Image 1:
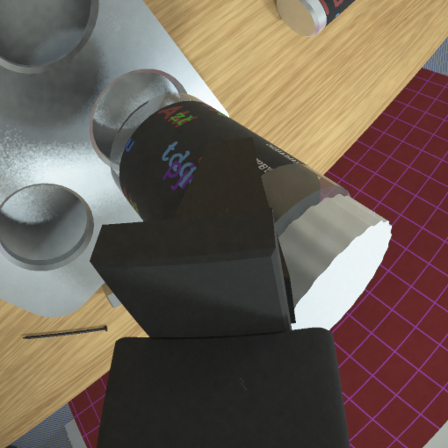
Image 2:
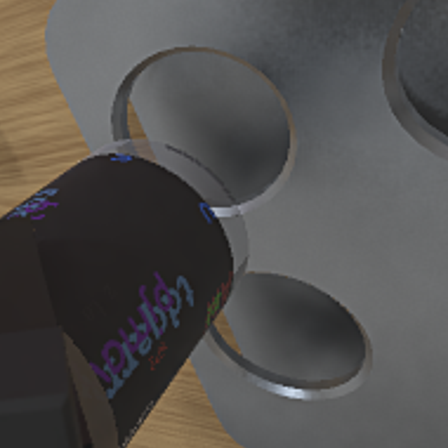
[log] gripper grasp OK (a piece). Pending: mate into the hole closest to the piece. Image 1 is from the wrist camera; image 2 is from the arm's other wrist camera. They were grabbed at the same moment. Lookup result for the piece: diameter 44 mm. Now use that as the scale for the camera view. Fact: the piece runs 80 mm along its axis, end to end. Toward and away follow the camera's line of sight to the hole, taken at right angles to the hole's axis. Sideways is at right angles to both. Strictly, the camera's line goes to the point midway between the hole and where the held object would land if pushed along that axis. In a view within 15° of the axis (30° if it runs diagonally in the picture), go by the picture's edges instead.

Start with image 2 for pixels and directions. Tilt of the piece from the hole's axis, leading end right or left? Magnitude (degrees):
right, 5°

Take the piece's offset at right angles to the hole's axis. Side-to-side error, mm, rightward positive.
5 mm

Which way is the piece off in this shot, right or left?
It's off to the right.

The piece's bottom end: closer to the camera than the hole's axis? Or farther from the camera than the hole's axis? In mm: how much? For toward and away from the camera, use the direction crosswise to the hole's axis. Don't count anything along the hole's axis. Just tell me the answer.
farther, 2 mm

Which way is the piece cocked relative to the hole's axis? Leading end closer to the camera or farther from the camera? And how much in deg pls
farther, 2°
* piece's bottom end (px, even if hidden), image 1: x=164, y=148
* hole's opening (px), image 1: x=142, y=123
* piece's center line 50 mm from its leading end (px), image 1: x=254, y=227
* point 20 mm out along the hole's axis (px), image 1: x=160, y=140
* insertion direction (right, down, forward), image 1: [-0.59, -0.37, 0.72]
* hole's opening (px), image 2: x=195, y=138
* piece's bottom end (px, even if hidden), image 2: x=154, y=225
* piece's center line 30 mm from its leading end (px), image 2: x=83, y=297
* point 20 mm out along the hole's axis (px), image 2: x=165, y=175
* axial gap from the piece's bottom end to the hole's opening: 34 mm
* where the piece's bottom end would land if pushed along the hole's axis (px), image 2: x=207, y=155
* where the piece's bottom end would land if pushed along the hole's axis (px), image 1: x=133, y=117

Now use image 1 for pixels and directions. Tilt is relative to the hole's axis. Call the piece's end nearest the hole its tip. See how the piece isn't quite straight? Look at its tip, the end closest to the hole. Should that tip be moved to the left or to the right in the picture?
Right

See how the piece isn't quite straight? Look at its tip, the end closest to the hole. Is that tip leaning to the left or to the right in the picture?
Left
